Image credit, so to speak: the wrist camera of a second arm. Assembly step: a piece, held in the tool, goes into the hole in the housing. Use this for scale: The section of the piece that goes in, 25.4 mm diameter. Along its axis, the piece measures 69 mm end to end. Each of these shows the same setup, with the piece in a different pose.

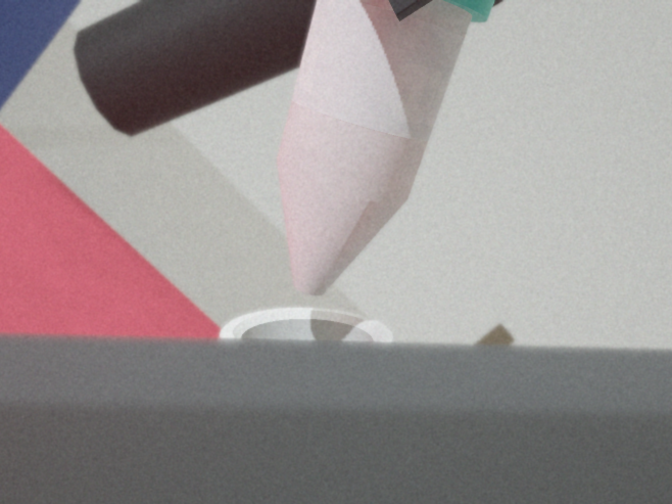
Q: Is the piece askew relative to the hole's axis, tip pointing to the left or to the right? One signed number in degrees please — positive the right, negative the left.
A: -15

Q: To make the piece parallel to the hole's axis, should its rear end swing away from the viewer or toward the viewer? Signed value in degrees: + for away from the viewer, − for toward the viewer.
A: 7

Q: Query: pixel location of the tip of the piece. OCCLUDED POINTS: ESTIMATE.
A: (308, 288)

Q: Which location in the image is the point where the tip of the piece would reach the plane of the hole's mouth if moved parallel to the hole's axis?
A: (308, 325)

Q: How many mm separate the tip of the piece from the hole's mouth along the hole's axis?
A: 7.7 mm

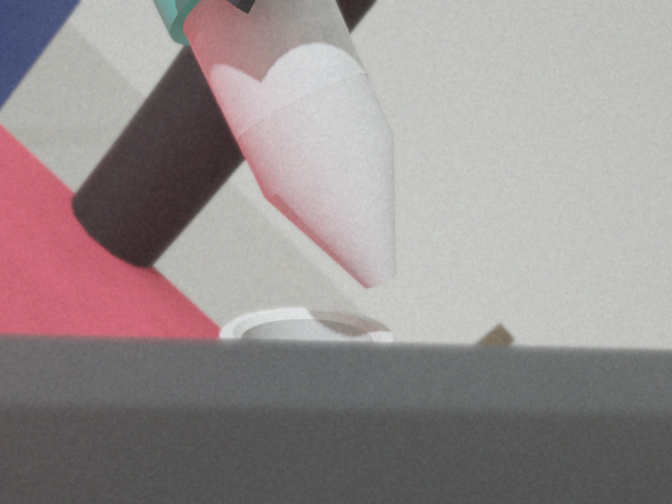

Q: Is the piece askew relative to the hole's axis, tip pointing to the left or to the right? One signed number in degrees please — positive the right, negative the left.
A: 27

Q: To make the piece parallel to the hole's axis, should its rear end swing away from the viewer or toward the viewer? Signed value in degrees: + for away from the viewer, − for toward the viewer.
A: -4

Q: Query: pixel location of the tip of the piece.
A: (380, 281)

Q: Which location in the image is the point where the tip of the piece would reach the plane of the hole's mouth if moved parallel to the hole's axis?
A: (376, 340)

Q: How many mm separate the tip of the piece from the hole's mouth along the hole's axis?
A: 11.6 mm

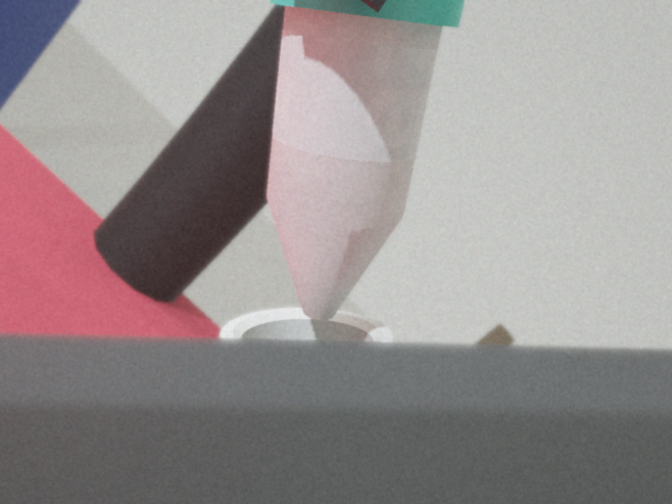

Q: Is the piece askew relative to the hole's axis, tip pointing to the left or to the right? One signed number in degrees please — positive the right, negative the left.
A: -6

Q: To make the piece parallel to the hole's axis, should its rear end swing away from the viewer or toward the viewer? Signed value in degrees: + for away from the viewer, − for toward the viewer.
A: 10

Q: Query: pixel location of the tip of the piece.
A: (318, 312)

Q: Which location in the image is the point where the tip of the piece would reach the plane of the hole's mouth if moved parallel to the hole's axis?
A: (318, 327)

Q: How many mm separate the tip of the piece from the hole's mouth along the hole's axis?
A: 3.1 mm

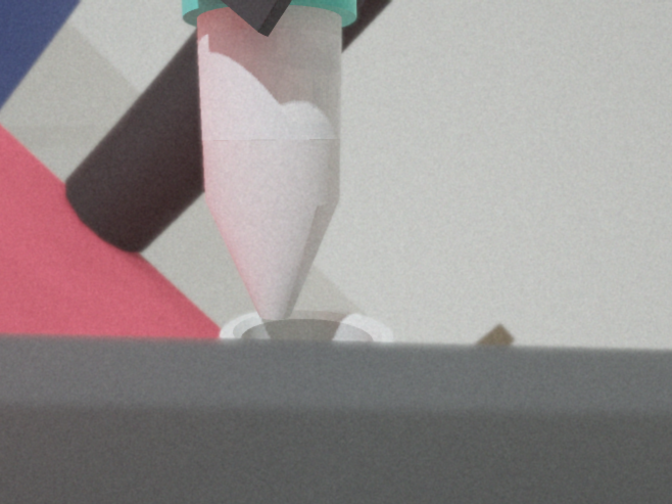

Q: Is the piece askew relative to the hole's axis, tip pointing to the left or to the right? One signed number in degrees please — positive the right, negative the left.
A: 1

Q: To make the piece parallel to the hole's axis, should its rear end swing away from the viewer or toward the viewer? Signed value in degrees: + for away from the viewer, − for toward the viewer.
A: -1

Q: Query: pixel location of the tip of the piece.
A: (275, 315)

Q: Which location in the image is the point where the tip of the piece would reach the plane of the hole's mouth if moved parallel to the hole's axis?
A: (274, 327)

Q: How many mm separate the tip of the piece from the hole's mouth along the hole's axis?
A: 2.6 mm

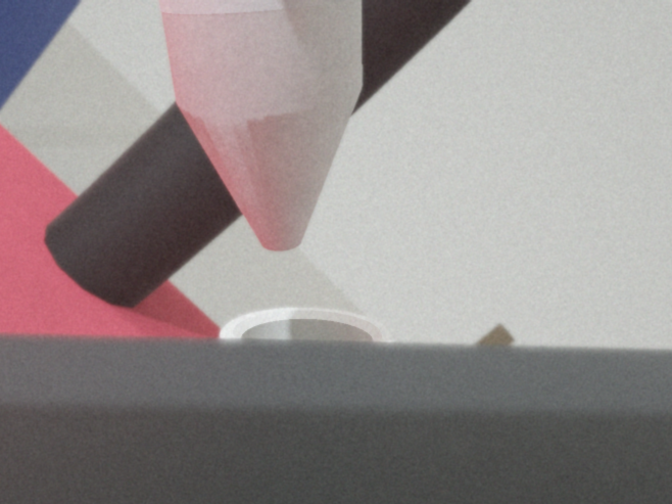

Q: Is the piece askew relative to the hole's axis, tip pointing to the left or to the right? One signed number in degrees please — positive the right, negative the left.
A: 5

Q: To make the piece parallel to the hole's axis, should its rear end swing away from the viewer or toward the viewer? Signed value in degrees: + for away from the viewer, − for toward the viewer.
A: 15

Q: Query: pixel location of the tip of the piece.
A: (281, 242)

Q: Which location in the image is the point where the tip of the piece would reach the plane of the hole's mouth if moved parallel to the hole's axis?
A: (280, 369)

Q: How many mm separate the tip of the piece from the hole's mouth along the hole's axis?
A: 21.3 mm

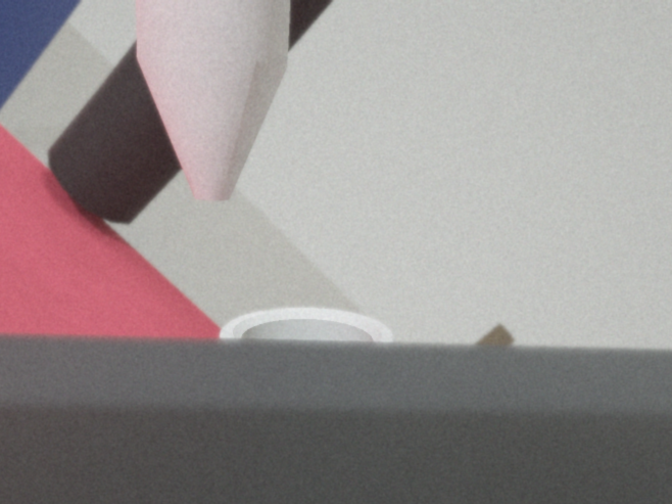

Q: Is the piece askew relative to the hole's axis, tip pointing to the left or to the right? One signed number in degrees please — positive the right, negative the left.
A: -2

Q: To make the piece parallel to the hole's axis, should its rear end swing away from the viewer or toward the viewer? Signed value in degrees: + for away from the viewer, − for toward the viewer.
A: 0

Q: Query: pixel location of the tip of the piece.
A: (212, 198)

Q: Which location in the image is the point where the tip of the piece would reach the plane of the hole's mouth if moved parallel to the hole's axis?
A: (215, 334)

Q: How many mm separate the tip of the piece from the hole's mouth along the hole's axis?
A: 26.0 mm

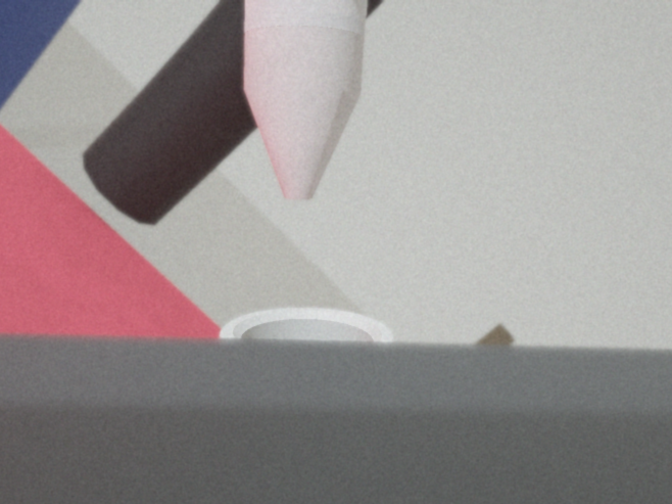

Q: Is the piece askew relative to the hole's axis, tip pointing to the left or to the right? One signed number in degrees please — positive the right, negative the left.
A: -1

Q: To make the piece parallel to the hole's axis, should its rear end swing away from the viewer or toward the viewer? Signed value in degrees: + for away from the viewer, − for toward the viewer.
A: -1

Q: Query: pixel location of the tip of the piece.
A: (298, 198)

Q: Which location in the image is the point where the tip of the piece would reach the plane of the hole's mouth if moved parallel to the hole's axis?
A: (296, 297)

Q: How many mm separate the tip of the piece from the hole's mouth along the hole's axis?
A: 23.3 mm

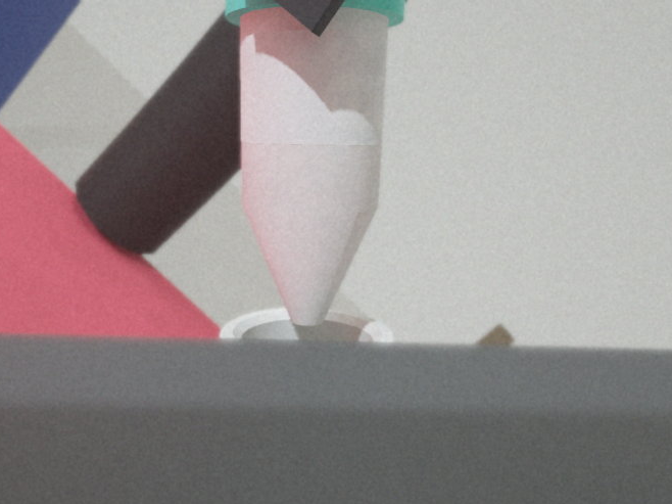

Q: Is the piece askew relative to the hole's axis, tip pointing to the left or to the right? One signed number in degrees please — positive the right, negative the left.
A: 0

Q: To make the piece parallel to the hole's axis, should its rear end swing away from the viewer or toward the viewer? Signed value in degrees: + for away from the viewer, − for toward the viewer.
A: 0

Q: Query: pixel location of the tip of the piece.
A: (307, 320)

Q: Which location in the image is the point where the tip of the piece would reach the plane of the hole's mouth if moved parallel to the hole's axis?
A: (307, 331)

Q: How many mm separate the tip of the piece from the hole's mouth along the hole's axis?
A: 2.2 mm
